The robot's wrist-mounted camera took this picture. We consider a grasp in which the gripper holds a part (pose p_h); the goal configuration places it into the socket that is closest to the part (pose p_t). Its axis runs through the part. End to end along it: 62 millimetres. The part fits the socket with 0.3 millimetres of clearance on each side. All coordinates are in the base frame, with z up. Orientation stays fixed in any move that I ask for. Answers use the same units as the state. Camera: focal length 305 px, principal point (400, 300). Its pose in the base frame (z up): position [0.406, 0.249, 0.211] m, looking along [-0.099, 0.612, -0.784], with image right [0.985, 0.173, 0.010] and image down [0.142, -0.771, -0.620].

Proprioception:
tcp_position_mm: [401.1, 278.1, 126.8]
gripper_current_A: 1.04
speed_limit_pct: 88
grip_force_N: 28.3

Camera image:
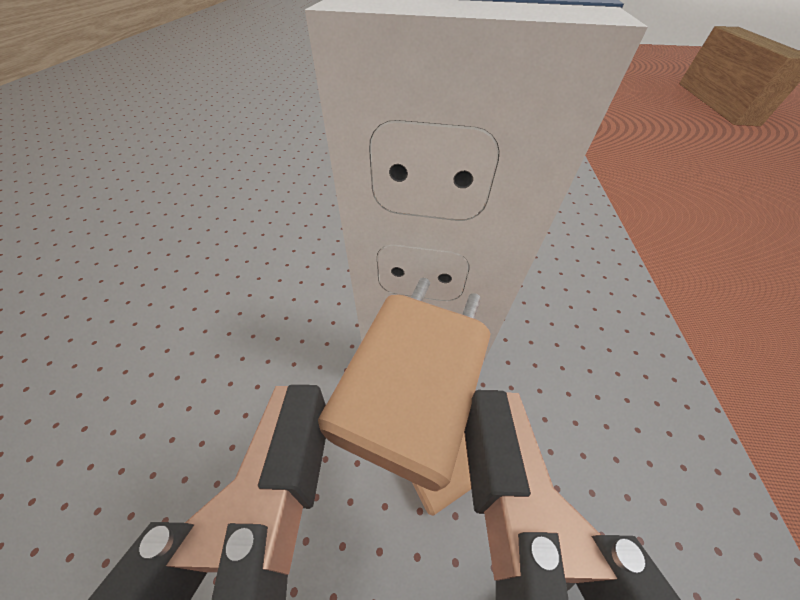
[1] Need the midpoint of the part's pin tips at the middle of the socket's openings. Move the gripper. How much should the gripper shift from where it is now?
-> [-11.5, 9.0, -4.5]
